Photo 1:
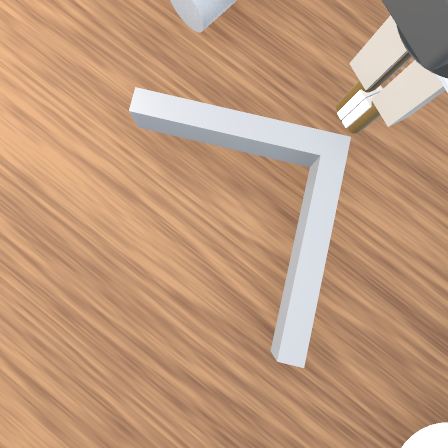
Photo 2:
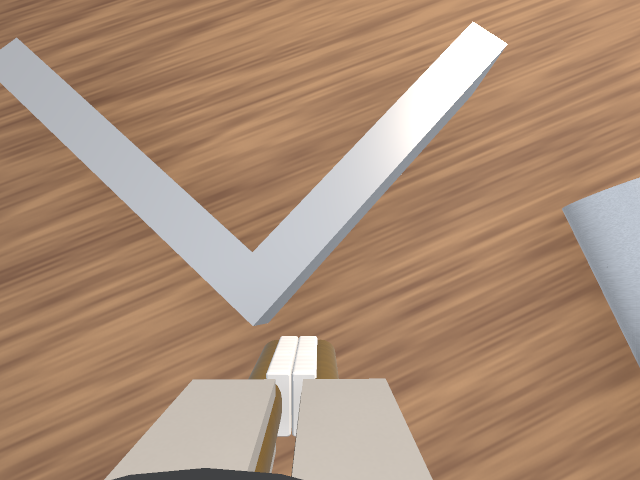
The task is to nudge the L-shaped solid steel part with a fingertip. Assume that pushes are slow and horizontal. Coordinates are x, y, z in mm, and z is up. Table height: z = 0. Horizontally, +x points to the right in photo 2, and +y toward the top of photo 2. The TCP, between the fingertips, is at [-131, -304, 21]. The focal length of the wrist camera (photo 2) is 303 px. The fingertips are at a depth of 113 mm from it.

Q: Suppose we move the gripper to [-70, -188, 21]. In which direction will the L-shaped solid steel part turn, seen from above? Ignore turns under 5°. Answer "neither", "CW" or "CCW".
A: CCW

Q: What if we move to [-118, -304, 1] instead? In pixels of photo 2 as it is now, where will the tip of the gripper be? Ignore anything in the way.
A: [332, 352]
